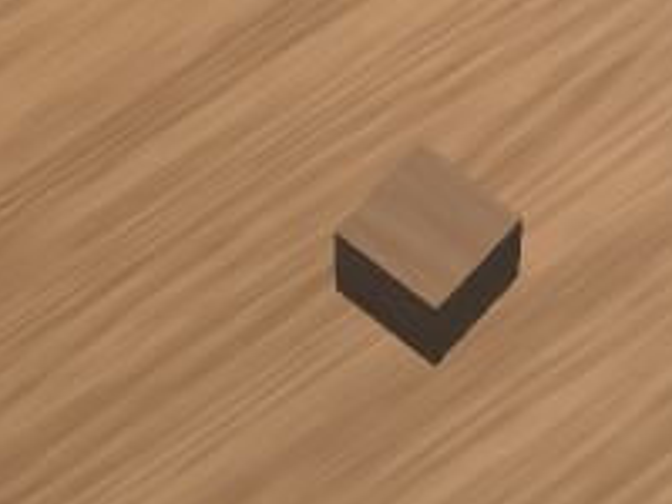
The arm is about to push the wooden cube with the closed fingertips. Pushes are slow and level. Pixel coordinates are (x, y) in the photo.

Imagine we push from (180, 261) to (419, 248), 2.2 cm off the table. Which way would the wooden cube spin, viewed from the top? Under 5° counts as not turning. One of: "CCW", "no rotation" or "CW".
no rotation
